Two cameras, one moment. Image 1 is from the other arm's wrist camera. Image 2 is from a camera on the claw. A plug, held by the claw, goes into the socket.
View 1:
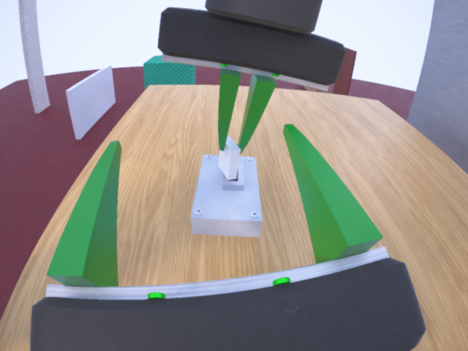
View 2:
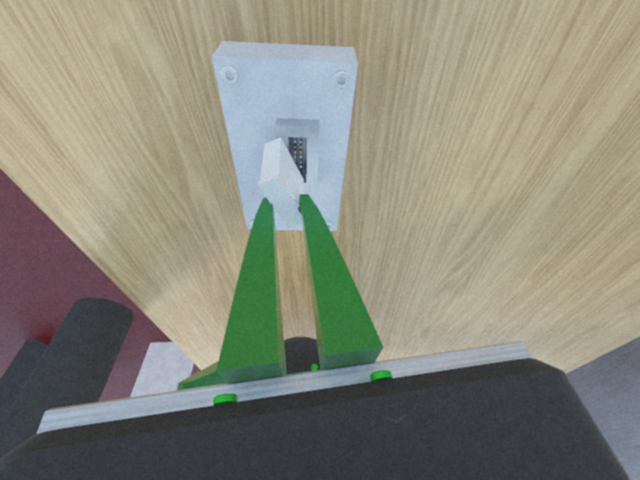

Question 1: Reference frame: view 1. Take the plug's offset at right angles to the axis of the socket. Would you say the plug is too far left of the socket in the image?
Yes
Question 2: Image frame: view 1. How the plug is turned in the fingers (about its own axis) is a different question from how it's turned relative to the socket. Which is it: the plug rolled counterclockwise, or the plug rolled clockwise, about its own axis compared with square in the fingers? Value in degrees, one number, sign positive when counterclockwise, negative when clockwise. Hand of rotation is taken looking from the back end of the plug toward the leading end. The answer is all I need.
22
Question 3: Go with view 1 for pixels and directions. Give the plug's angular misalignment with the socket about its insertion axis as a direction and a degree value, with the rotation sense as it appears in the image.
anticlockwise 24 deg
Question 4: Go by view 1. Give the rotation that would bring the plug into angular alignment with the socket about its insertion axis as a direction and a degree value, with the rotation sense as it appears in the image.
clockwise 24 deg
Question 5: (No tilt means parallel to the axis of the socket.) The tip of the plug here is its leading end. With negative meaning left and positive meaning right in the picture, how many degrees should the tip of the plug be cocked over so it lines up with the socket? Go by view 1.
3°
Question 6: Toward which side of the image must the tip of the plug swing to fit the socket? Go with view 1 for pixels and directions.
Right
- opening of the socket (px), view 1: (233, 173)
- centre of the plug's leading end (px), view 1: (227, 172)
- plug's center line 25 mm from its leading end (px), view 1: (229, 146)
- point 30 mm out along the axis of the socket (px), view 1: (235, 142)
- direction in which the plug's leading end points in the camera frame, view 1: [-0.10, 0.83, 0.55]
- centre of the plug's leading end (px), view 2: (285, 162)
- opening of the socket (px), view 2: (298, 161)
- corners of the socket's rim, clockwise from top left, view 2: (288, 137), (307, 137), (306, 182), (289, 182)
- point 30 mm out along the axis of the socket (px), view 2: (295, 207)
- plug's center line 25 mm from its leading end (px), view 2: (283, 199)
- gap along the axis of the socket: 0.7 mm
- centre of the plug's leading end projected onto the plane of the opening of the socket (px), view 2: (285, 161)
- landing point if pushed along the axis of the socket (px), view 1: (226, 172)
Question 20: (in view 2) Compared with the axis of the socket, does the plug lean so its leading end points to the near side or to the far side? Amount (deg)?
far side, 1°
